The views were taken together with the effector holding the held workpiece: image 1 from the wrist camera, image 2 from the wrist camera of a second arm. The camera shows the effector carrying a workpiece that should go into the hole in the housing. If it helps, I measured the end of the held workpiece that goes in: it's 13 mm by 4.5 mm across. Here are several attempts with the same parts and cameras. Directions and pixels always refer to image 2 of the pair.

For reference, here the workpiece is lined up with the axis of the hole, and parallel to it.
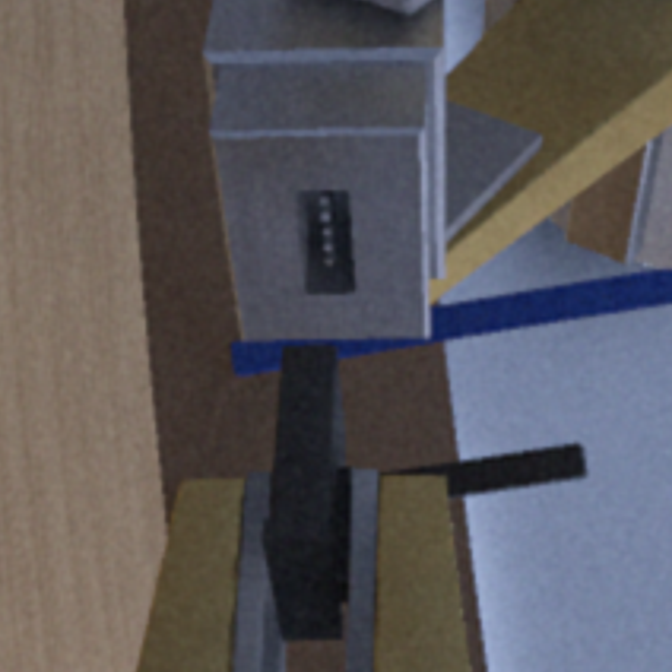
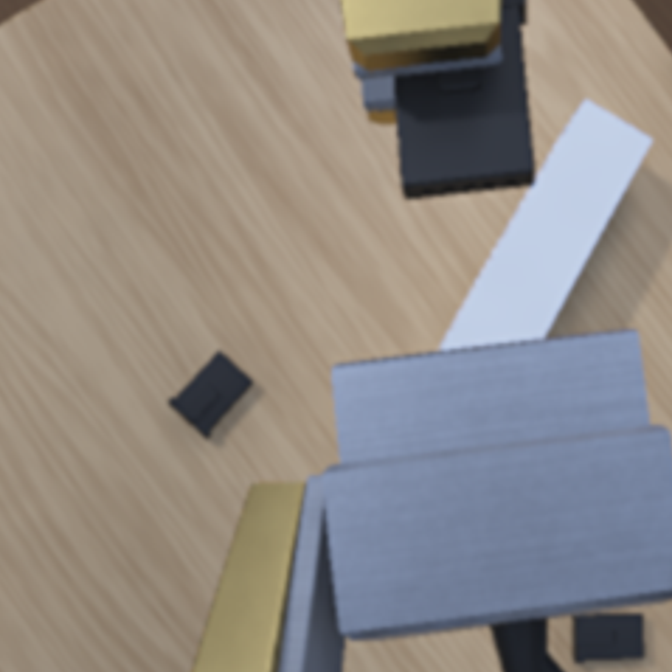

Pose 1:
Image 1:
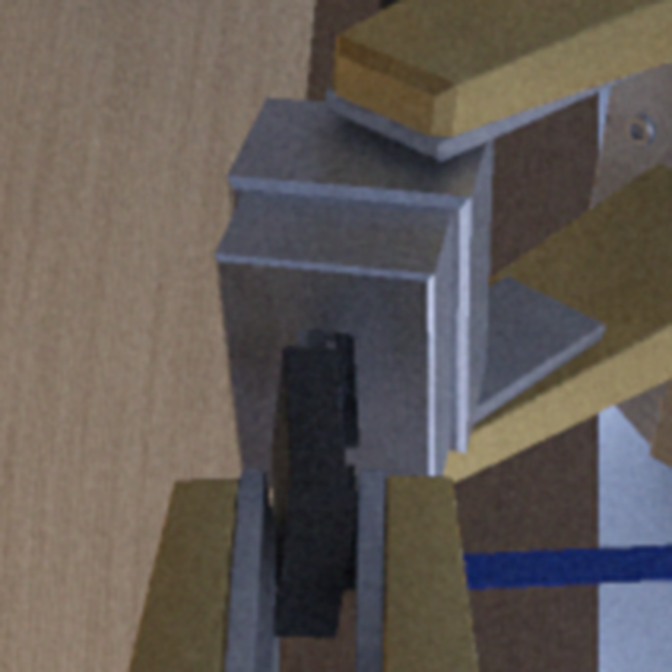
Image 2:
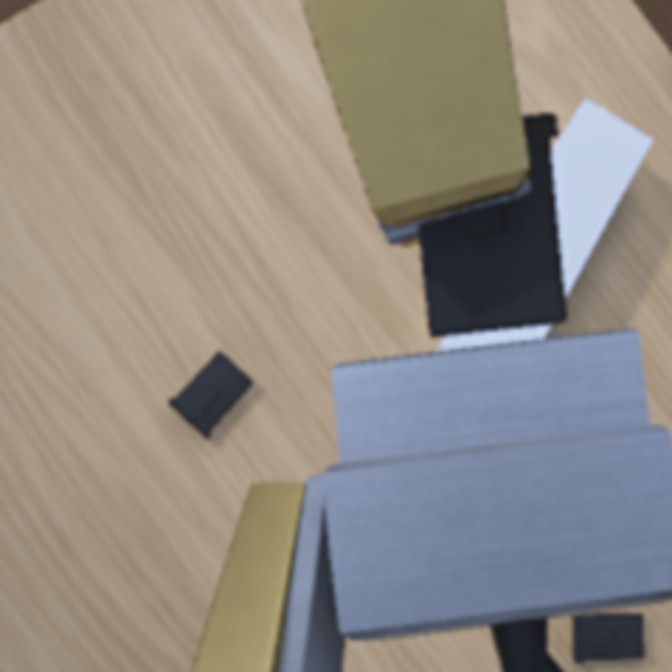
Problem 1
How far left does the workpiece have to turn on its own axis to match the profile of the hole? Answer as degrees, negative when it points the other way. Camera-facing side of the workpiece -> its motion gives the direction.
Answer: -9
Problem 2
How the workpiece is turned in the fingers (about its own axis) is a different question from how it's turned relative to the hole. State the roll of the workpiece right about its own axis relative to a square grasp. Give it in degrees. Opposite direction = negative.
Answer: -10
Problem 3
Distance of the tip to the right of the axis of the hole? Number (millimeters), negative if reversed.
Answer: 1.5
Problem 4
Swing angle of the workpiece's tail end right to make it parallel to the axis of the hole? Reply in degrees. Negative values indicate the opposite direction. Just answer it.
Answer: 0
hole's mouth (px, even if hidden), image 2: (487, 365)

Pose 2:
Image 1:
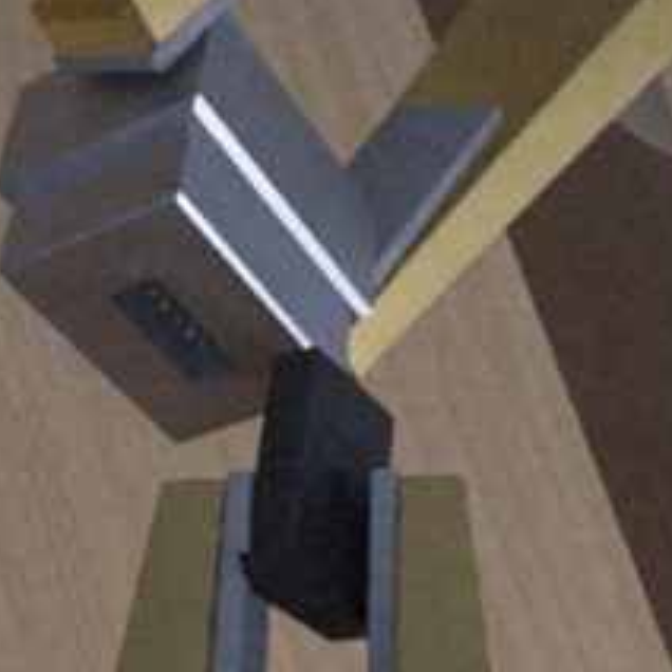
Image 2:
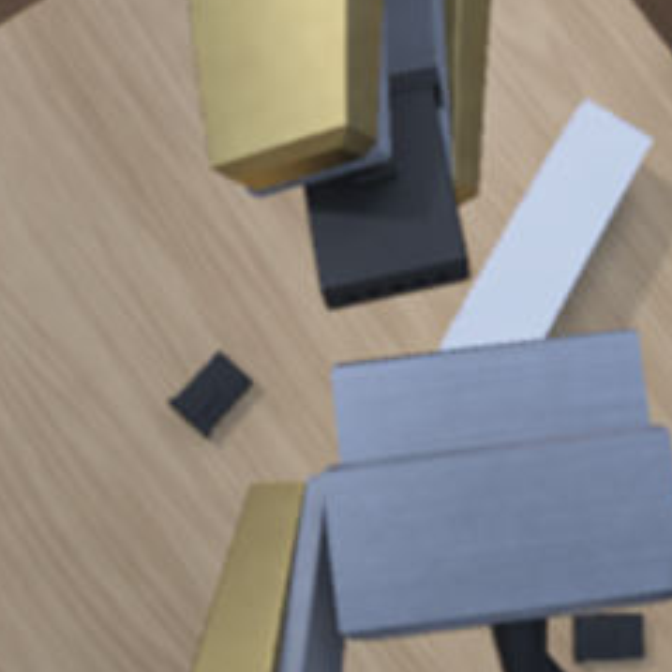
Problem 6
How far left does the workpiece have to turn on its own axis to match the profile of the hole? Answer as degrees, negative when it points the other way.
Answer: 1
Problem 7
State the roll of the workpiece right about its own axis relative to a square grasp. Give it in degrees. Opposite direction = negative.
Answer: 27
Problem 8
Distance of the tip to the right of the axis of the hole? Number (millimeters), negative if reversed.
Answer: -7.4
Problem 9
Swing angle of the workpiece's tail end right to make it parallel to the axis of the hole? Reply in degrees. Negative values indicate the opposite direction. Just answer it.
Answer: 6
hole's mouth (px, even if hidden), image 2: (487, 365)

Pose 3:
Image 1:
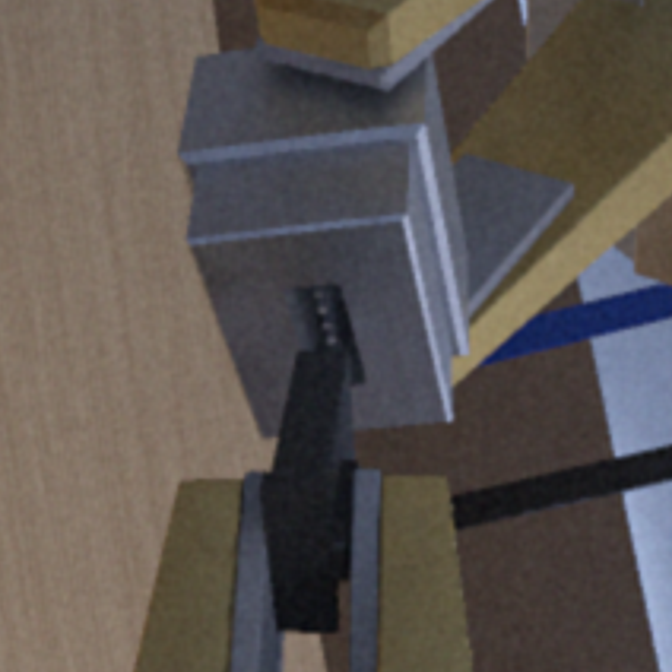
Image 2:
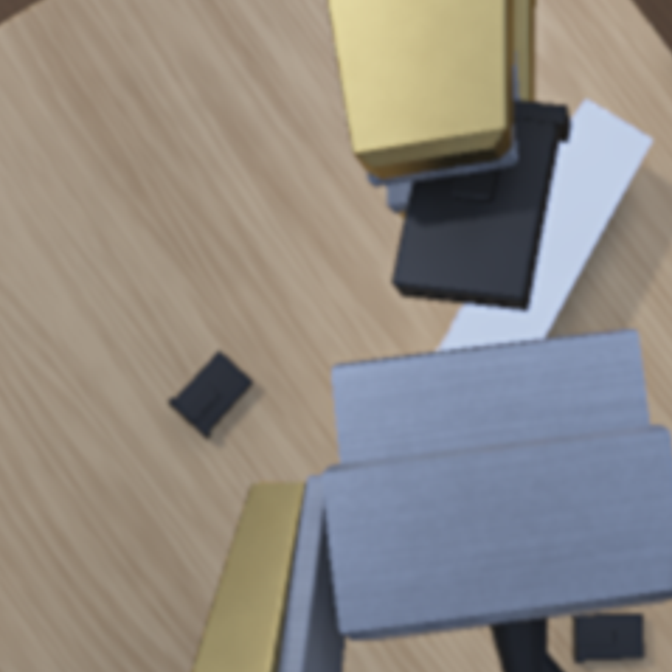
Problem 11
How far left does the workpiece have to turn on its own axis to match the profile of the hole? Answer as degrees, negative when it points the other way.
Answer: -7
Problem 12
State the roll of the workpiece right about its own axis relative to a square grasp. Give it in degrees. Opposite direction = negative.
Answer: 0
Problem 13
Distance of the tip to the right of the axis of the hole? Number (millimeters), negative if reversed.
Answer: -1.9
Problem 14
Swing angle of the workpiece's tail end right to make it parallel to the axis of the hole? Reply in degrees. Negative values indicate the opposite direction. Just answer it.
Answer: -16
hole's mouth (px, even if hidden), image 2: (487, 365)

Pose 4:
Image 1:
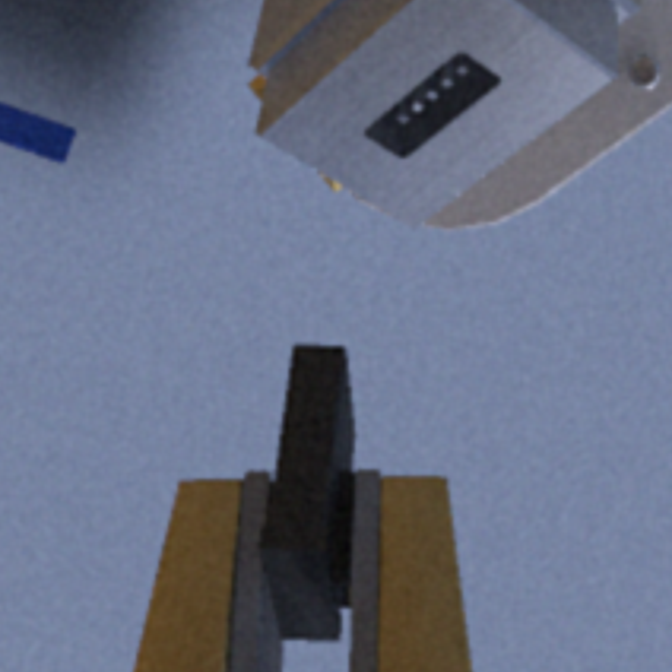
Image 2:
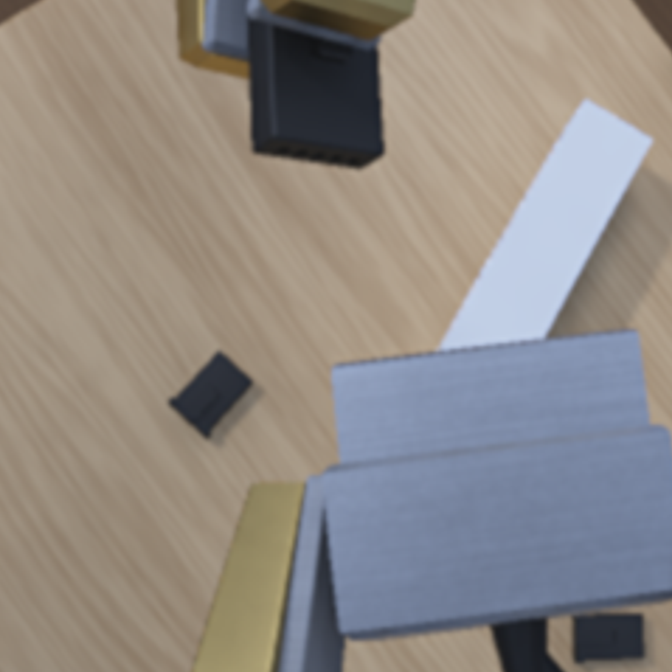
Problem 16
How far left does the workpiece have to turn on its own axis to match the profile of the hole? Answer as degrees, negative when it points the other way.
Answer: 41
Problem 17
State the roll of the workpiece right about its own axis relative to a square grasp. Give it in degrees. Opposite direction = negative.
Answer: 0
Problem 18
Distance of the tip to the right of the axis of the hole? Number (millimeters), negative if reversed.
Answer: -14.2
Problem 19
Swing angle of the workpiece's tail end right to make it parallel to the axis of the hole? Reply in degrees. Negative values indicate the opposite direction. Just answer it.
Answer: 0
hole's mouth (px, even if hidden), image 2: (487, 365)

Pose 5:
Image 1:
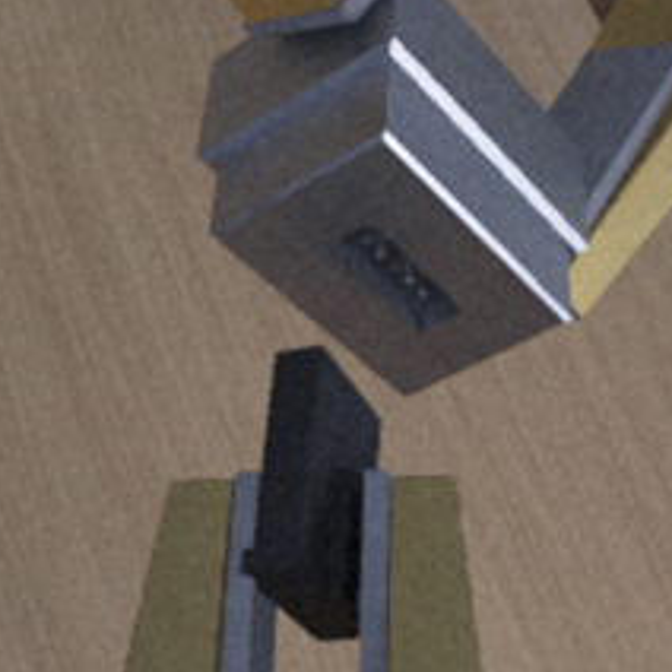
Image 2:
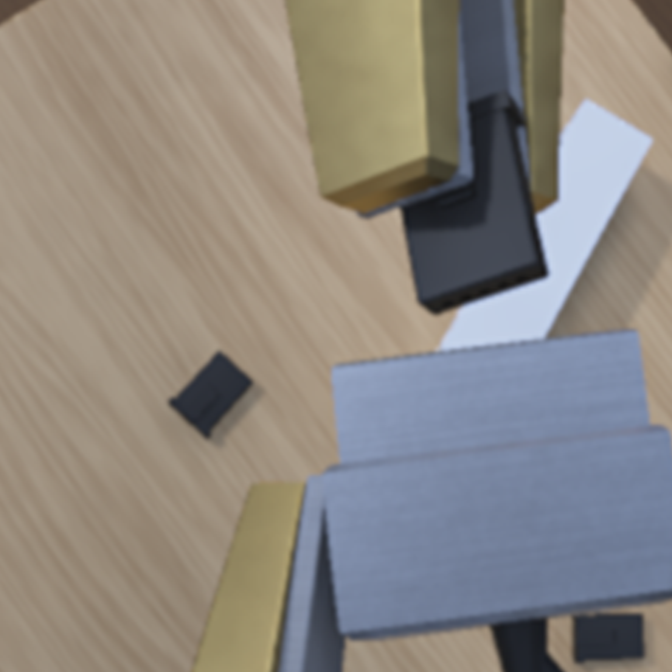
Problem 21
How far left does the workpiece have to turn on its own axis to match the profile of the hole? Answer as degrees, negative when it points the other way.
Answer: -17
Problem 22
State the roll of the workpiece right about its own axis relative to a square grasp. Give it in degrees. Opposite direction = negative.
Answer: 19
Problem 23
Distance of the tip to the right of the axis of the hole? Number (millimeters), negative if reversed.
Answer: 0.5
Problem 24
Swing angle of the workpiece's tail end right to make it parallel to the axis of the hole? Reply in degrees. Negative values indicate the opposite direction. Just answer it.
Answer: 6
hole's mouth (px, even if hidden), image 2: (487, 365)
